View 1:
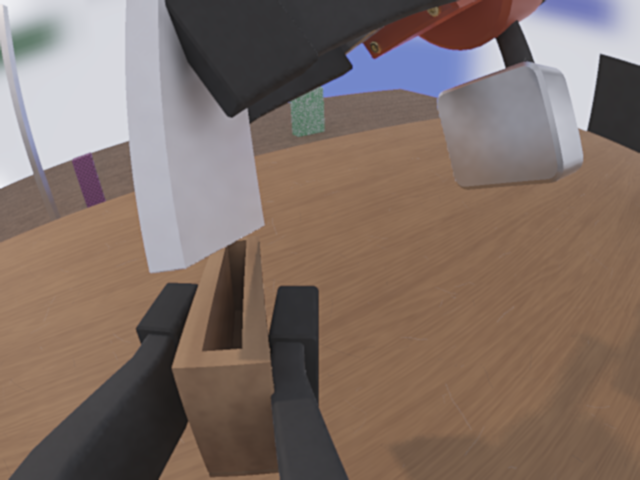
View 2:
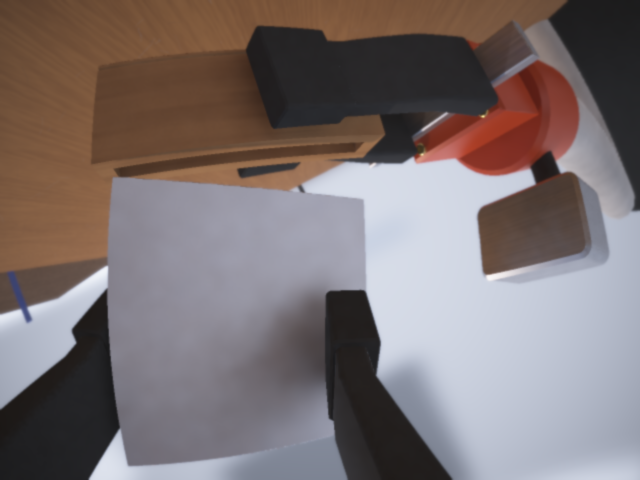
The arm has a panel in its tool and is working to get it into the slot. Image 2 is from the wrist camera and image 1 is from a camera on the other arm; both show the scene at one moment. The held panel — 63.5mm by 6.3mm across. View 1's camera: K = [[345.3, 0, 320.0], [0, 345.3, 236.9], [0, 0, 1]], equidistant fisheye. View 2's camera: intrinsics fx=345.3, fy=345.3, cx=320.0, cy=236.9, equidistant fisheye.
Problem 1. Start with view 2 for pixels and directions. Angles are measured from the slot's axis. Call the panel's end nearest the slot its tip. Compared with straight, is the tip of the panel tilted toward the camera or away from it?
The tip is tilted 4° toward the camera.
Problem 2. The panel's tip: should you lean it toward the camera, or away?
away
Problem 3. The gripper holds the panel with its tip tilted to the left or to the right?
The tip is tilted to the right.
